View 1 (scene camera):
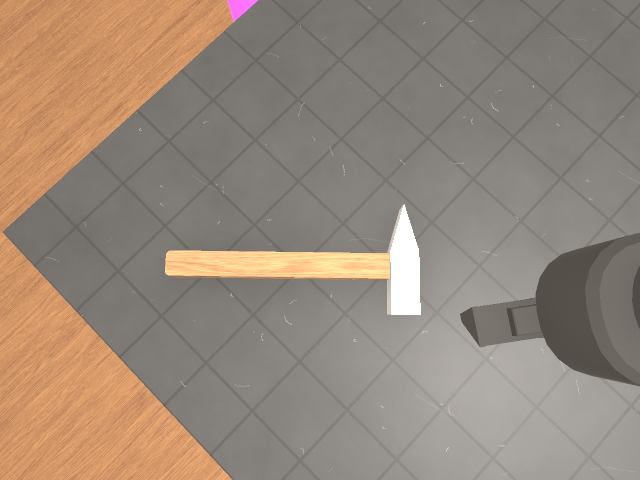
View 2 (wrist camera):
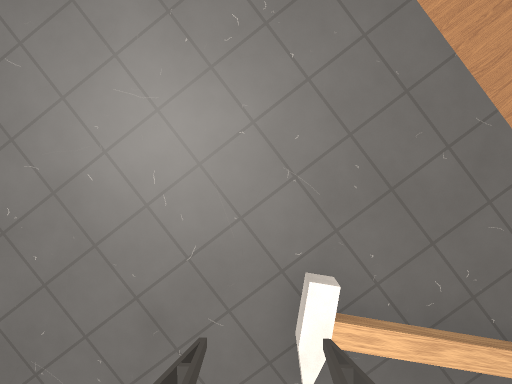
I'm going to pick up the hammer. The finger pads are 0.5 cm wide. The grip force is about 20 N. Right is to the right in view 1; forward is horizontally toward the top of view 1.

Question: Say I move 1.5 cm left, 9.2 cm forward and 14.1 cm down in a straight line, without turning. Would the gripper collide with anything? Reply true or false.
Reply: true
